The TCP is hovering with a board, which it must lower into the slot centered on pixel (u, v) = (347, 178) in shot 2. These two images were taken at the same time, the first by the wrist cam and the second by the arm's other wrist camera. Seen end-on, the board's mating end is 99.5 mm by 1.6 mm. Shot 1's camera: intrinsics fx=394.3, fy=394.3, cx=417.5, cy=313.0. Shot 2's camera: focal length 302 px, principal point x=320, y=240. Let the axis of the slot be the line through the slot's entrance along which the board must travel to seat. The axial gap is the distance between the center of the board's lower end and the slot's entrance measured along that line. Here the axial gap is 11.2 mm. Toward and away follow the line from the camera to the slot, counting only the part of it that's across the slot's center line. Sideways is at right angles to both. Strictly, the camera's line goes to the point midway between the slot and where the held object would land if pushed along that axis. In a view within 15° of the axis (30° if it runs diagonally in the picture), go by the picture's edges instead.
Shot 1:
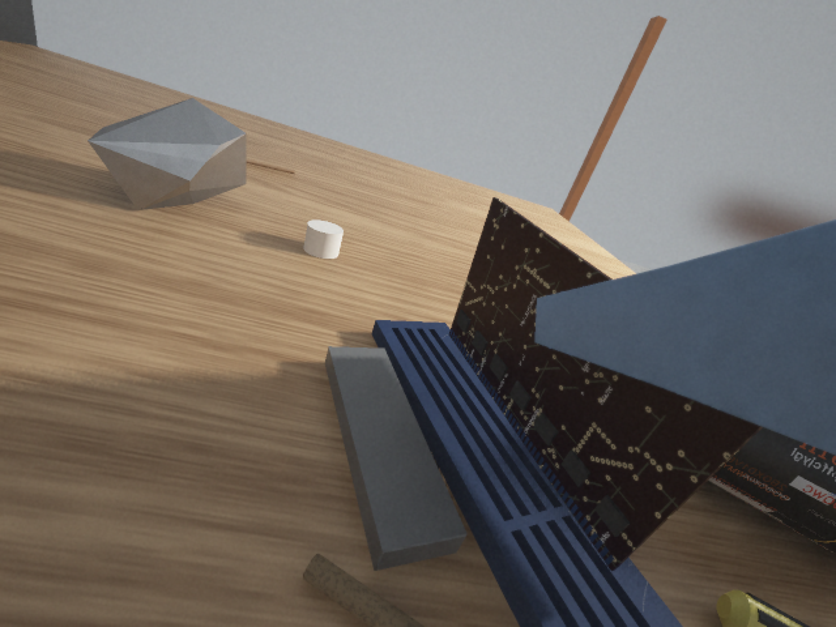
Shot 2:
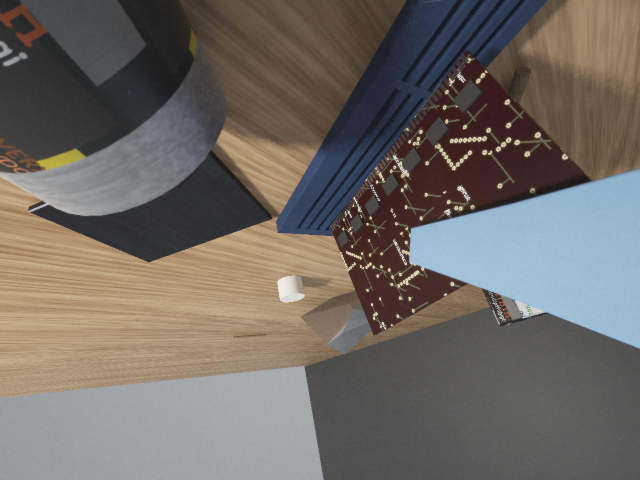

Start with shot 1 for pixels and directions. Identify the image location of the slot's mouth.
x=466, y=398
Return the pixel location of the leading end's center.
x=510, y=422
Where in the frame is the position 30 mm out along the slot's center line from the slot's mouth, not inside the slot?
x=493, y=338
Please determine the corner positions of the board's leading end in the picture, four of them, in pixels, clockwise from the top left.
x=451, y=338, x=454, y=338, x=608, y=559, x=603, y=561
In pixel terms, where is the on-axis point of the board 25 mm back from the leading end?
x=536, y=369
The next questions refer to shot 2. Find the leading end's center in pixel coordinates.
x=380, y=162
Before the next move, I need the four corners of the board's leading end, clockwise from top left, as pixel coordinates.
x=459, y=57, x=462, y=58, x=334, y=223, x=331, y=223
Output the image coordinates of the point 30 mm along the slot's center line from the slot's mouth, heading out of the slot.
x=363, y=226
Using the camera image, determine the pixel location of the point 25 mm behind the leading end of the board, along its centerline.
x=405, y=206
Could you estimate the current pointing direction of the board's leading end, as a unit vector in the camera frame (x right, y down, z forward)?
[-0.32, -0.84, 0.44]
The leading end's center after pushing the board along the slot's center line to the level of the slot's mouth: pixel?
x=373, y=144
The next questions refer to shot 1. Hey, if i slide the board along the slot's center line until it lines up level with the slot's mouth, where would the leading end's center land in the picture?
x=498, y=444
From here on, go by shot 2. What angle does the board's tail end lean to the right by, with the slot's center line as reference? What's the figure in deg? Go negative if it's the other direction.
6
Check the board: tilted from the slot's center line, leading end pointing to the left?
Yes
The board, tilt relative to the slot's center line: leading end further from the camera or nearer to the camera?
Nearer
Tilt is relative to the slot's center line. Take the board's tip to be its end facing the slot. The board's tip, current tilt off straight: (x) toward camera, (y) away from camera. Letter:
x
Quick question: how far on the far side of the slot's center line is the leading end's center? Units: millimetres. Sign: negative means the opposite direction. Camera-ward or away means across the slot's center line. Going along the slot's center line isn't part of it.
-17
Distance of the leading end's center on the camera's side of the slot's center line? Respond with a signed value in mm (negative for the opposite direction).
17
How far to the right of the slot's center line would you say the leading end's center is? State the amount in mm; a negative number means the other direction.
17
